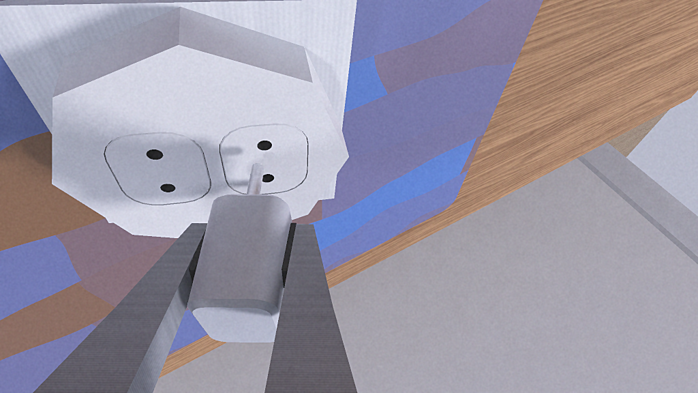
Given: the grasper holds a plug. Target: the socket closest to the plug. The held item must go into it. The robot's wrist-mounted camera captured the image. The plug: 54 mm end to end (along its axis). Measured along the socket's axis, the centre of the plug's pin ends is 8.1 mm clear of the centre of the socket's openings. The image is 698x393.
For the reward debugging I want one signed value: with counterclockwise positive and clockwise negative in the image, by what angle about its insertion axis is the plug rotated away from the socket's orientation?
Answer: 5°
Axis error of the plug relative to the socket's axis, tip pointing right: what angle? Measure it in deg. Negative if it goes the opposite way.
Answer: 12
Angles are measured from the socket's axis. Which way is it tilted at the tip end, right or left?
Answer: right
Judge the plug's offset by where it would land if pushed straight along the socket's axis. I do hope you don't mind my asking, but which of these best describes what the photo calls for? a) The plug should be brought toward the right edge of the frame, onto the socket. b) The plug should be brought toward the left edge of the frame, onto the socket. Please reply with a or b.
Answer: a
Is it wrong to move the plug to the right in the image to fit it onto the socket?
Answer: No
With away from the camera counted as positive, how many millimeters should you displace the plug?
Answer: -1.8 mm
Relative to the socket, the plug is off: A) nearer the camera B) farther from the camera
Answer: B
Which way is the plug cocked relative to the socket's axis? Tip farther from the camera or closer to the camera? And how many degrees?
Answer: 0°
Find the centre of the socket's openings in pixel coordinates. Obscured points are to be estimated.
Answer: (266, 162)
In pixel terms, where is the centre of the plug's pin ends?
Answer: (262, 182)
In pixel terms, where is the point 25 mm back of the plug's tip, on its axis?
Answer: (252, 240)
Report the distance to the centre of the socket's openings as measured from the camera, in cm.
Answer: 16.7 cm
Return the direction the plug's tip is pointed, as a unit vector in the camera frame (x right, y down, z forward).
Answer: [0.01, -0.80, 0.61]
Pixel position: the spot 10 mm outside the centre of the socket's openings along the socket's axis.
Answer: (268, 183)
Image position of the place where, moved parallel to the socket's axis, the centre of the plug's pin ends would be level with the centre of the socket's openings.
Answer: (260, 166)
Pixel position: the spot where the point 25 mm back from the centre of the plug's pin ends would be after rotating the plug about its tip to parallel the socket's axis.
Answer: (268, 240)
